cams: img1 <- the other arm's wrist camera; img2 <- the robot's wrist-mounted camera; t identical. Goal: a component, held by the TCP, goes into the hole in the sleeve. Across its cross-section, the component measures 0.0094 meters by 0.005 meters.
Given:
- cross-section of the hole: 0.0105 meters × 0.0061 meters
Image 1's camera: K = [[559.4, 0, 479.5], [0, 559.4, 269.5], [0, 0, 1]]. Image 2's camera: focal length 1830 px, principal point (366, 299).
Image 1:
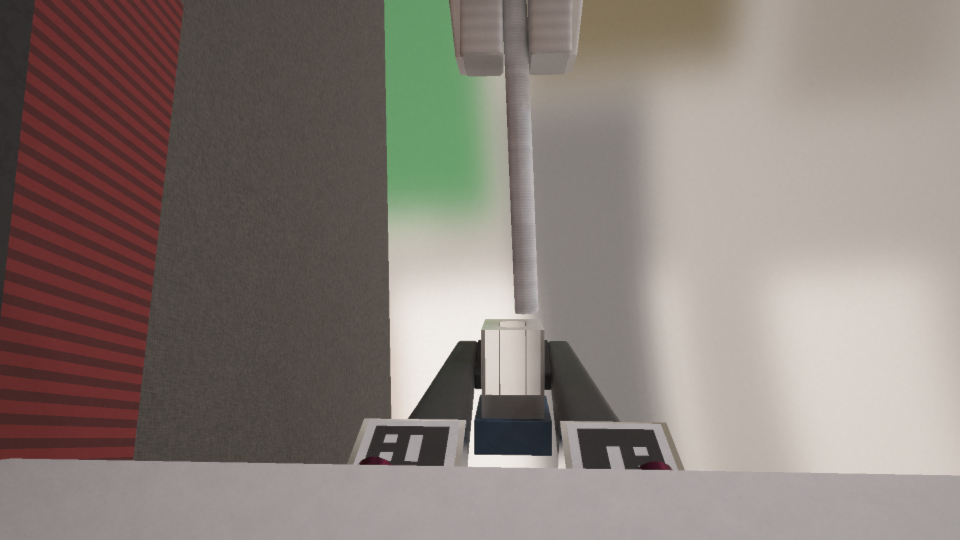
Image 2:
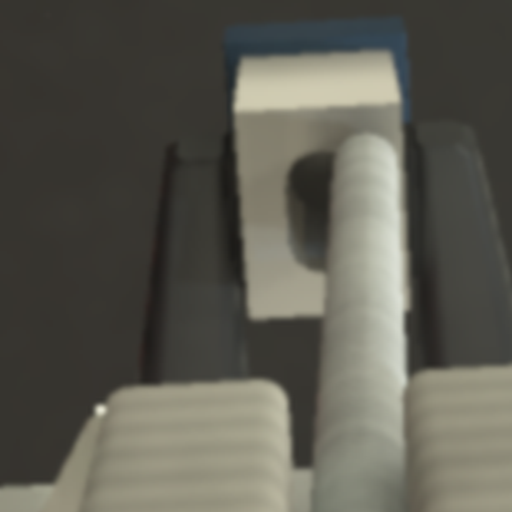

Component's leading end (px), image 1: (526, 311)
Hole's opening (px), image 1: (512, 324)
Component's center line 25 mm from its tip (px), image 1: (522, 202)
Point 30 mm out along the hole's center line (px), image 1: (512, 190)
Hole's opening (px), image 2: (323, 212)
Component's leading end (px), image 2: (363, 190)
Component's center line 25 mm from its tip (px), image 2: (361, 306)
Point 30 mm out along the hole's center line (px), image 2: (329, 350)
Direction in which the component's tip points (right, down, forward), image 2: [0.00, -0.37, 0.93]
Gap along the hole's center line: 2.6 mm
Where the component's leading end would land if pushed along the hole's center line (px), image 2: (362, 181)
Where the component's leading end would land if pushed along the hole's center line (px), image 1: (526, 322)

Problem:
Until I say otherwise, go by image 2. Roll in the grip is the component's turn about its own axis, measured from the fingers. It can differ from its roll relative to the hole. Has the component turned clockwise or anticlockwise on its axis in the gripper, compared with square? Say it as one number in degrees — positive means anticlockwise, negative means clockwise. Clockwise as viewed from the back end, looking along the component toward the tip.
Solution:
-7

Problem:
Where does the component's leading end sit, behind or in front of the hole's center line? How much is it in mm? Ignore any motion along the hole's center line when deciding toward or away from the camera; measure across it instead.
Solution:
In front, 2.4 mm

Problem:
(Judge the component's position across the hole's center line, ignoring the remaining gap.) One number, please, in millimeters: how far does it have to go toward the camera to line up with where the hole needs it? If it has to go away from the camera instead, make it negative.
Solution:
-2.4 mm

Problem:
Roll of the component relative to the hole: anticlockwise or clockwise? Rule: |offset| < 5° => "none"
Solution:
Clockwise

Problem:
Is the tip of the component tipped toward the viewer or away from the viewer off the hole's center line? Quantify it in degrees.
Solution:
Toward, 1°

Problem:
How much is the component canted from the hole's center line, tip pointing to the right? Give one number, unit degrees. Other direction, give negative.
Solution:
2

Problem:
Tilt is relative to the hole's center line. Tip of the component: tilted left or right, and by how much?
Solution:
Right by 2°
